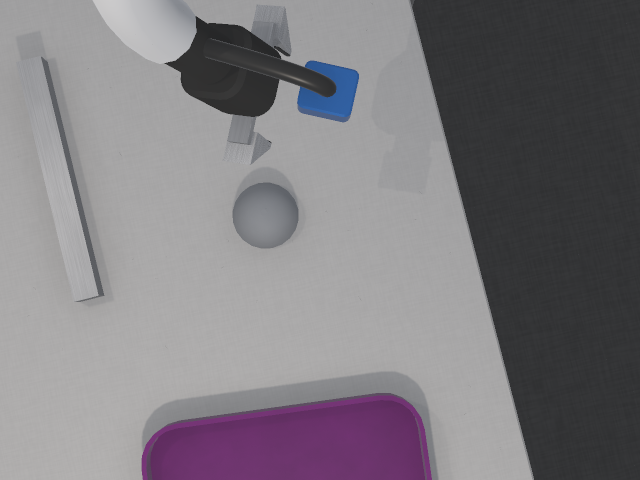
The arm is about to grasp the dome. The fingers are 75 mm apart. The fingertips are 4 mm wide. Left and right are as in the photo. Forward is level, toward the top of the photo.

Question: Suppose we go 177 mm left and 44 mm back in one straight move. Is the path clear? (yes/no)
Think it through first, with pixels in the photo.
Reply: Path of the gripper's tip: (278, 99) to (70, 150)
Height above the table: 133 mm to 133 mm
Nothing is in the way.
Answer: yes
